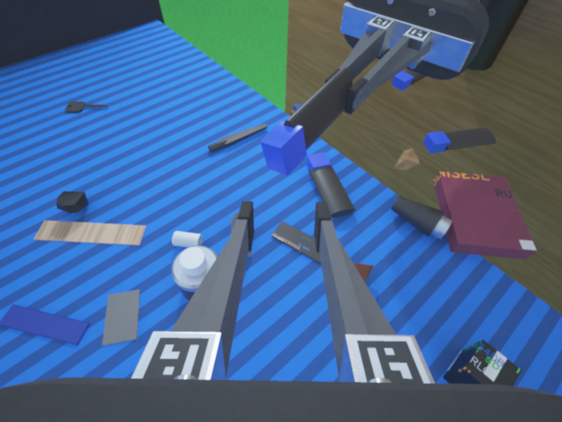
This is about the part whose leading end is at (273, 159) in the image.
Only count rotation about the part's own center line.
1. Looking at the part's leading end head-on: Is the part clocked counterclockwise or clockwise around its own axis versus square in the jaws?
Counterclockwise
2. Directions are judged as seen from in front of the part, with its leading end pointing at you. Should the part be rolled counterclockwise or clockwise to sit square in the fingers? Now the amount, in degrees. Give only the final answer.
Clockwise, 13°
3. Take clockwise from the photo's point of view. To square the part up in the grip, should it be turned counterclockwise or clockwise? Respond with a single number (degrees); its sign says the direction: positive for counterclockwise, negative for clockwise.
-13
